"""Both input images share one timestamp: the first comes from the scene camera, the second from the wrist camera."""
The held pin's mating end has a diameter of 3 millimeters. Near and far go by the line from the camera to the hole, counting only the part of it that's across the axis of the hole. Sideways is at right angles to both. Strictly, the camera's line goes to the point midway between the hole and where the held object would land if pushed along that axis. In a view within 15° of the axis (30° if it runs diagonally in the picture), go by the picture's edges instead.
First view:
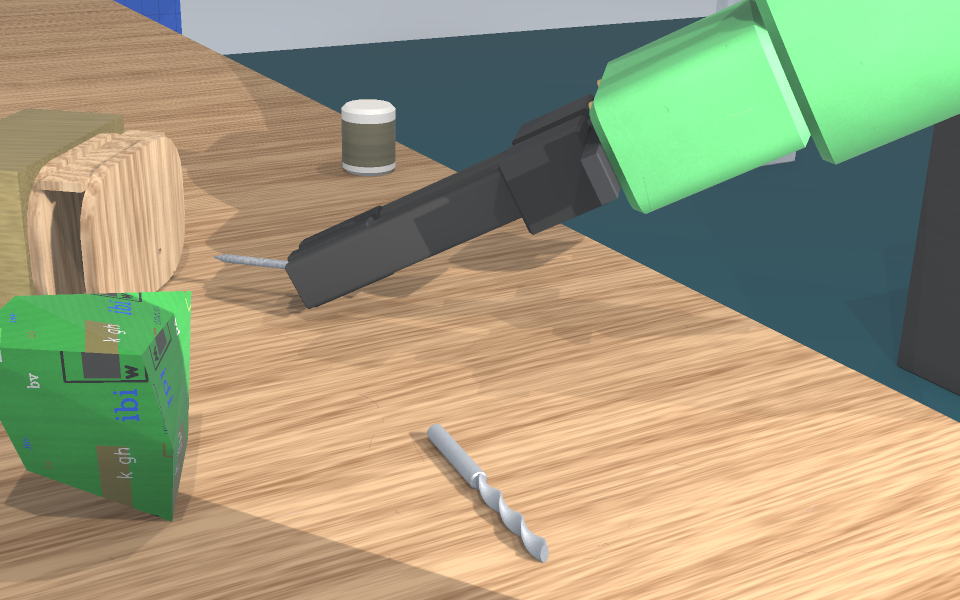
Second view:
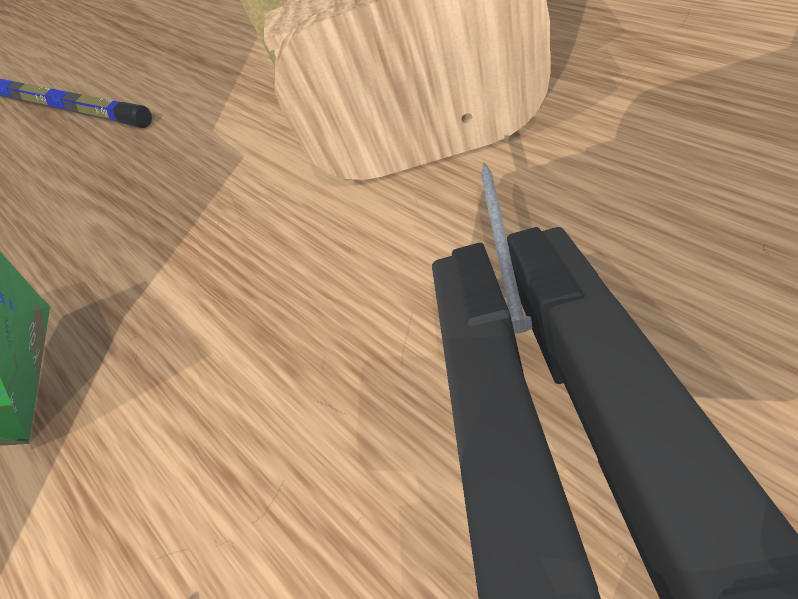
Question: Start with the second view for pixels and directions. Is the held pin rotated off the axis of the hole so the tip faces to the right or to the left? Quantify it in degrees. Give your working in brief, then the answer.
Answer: Tip at [483, 162]
50 mm back along its center line: [516, 316]
If it were straight, that would be at [534, 312]
The difference has a component of 17.7 px to the left
At about 4.5 px/mm, that's 17.7 / 4.5 = 3.9 mm
Its tail end leans asin(3.9 / 50) = 4° that way, so its tip points to the right
Answer: 4° right
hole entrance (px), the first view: [159, 253]
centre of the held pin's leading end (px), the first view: [213, 256]
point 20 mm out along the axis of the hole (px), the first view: [212, 257]
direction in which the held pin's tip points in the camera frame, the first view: [-0.97, -0.11, 0.22]
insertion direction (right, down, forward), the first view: [-0.99, -0.08, 0.15]
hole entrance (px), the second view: [466, 118]
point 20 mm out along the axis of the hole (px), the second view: [481, 163]
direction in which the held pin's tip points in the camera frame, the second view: [-0.06, -0.85, 0.53]
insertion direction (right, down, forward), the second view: [-0.14, -0.83, 0.54]
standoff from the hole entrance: 20.1 mm
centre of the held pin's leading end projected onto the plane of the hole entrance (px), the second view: [468, 117]
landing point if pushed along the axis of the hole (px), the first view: [160, 252]
